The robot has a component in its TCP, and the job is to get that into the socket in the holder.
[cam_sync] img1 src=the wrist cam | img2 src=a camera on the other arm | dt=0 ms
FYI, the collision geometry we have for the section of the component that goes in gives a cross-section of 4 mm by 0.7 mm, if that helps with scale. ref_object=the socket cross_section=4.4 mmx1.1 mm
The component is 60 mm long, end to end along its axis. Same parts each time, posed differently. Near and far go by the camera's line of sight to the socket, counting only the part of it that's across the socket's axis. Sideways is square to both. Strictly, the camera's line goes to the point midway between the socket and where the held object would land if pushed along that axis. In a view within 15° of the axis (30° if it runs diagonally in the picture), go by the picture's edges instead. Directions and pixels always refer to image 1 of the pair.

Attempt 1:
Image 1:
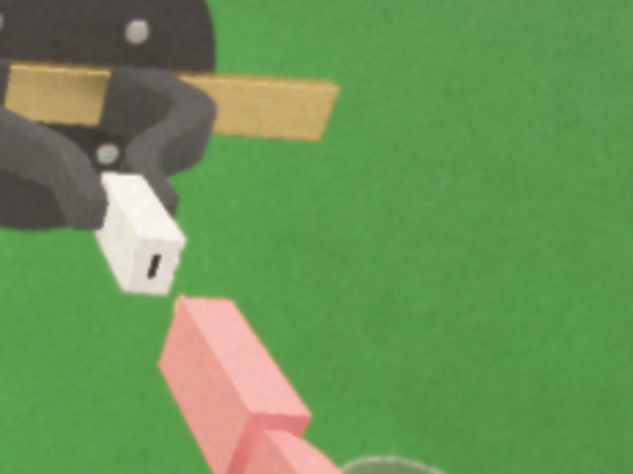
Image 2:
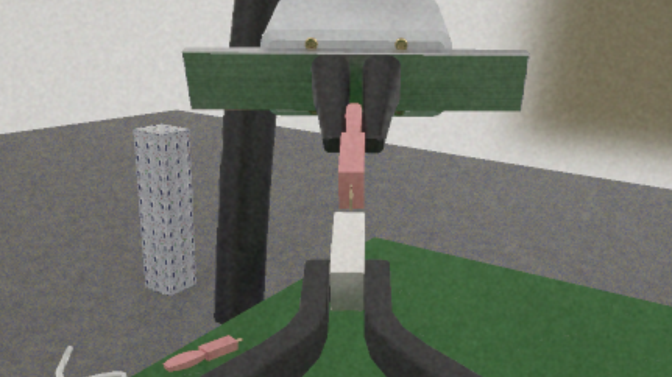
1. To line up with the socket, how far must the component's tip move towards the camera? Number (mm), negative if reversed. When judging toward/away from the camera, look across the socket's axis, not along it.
0
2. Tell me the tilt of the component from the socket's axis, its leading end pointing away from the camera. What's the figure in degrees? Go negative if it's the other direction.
0
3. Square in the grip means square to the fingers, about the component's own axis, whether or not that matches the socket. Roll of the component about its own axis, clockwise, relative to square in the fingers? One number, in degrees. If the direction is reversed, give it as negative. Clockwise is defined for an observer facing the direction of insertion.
0
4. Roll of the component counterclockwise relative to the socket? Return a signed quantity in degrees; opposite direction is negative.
0
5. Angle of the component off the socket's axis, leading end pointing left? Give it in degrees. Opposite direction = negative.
0
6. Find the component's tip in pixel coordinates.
(177, 306)
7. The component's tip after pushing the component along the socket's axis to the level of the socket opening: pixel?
(154, 266)

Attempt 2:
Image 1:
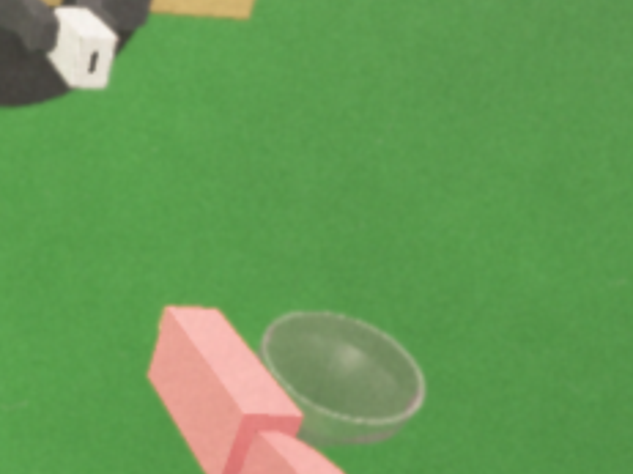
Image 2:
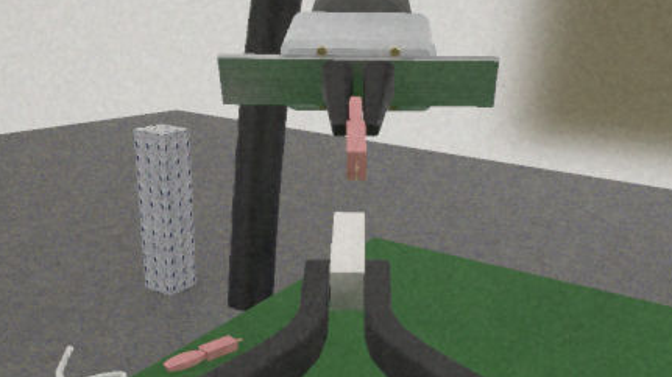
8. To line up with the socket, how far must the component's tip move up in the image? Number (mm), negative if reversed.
20
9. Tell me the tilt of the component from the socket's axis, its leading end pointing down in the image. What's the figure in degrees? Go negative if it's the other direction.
2
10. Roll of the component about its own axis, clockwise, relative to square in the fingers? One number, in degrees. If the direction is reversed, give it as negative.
0
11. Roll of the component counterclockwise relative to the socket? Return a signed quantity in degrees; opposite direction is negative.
0
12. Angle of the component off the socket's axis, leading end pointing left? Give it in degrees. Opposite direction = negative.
1
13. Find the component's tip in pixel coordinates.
(163, 317)
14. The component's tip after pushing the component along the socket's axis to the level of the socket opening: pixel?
(68, 156)

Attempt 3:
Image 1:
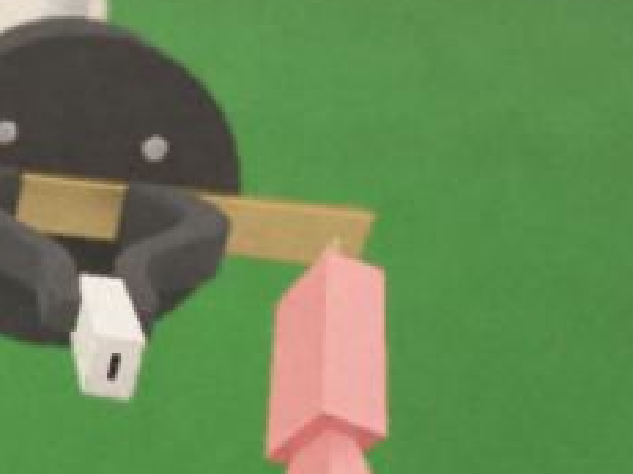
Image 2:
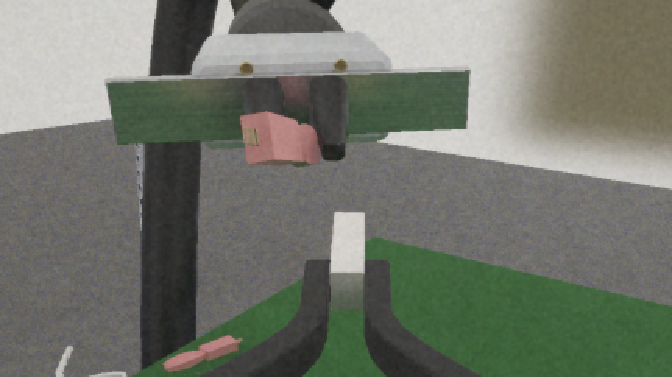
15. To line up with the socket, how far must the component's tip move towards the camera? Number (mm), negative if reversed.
-3
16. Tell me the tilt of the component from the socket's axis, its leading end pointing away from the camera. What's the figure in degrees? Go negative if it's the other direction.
-16
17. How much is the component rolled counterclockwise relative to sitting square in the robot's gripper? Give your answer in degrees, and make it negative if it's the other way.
-5
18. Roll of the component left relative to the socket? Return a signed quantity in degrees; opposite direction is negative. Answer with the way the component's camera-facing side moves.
-12
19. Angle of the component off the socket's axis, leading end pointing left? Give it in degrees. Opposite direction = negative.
-26
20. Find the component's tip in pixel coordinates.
(329, 248)
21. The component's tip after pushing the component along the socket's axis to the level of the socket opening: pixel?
(322, 241)

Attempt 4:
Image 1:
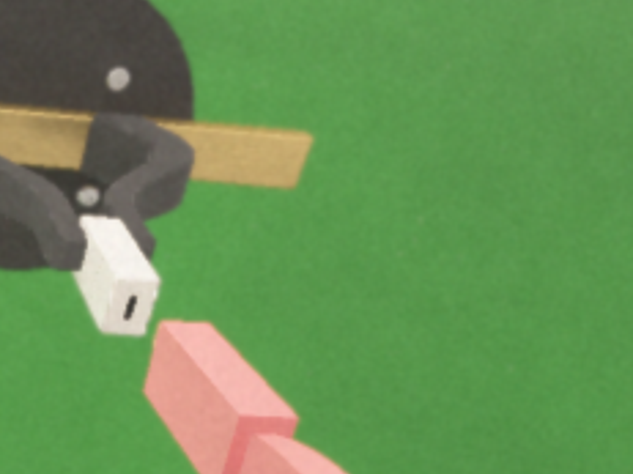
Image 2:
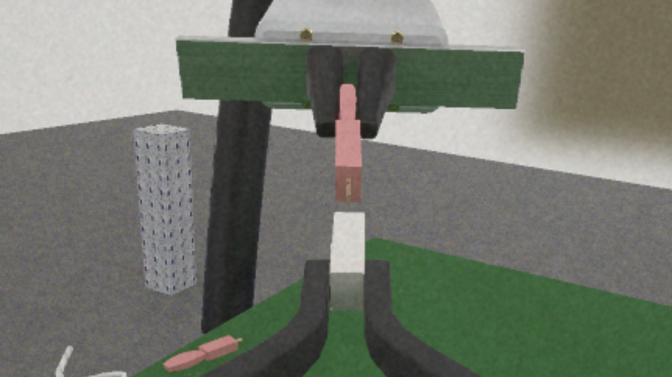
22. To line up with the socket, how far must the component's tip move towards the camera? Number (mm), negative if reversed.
-1
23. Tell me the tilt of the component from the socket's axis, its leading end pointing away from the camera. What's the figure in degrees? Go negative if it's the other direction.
3
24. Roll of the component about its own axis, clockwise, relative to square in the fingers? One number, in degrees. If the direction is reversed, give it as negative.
0
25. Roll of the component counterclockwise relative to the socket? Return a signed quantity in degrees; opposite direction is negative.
1
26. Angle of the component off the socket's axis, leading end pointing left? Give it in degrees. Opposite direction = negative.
5
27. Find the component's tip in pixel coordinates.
(157, 335)
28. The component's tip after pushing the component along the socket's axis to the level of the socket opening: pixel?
(136, 299)
